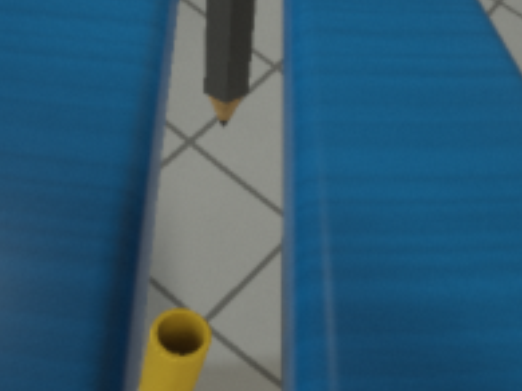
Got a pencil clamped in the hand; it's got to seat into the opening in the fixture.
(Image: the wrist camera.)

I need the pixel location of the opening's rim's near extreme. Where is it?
(175, 354)
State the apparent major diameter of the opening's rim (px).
49
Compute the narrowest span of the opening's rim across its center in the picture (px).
42
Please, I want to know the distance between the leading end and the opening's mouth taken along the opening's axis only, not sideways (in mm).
36.9
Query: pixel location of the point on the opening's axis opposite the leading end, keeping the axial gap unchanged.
(199, 268)
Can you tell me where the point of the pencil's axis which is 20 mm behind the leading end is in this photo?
(227, 67)
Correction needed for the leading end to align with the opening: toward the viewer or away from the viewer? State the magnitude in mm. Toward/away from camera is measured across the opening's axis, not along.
34.9 mm toward
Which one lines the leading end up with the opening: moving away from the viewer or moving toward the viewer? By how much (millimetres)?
34.9 mm toward
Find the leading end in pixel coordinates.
(223, 125)
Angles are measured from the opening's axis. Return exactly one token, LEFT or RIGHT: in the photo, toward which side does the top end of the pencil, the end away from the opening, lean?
LEFT
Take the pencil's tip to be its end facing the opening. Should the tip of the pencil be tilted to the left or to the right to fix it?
The tip should be tilted to the left.
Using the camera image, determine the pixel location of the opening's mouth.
(181, 334)
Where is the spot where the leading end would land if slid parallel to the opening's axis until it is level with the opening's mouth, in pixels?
(203, 206)
